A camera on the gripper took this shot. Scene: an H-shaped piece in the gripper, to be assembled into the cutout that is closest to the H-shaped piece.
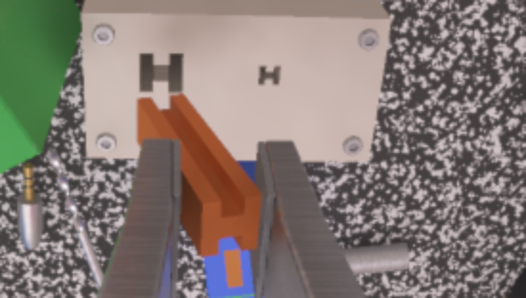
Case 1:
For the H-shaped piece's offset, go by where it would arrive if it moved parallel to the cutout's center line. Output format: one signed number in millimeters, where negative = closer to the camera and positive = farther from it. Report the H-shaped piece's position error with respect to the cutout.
-2
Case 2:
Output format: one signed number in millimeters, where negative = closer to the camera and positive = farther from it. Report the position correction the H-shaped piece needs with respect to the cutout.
2
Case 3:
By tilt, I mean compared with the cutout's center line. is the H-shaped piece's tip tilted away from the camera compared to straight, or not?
yes
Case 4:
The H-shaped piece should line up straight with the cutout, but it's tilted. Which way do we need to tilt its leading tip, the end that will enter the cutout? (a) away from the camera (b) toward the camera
b
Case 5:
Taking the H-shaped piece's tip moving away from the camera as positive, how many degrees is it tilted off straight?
7°
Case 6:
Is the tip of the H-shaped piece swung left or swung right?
It's swung left.
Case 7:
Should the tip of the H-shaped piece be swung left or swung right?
It should be swung right.
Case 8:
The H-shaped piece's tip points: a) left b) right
a
